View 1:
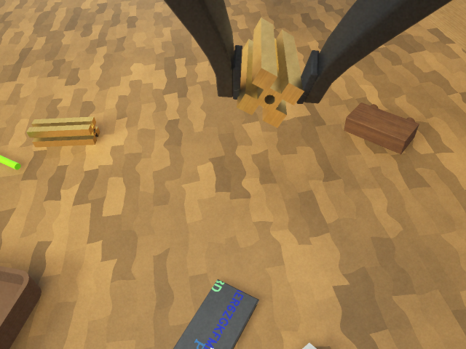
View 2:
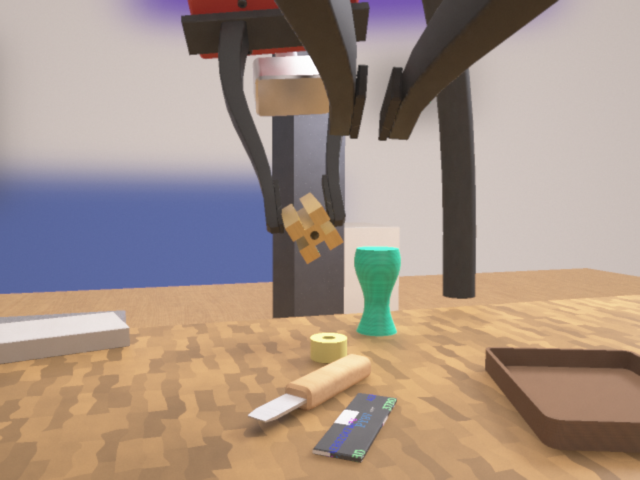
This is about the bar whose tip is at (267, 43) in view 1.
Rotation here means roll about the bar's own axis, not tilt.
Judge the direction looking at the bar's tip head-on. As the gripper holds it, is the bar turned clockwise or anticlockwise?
Anticlockwise

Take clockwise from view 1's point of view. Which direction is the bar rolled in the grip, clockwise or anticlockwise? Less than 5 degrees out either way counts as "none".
Clockwise

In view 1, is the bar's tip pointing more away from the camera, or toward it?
Away
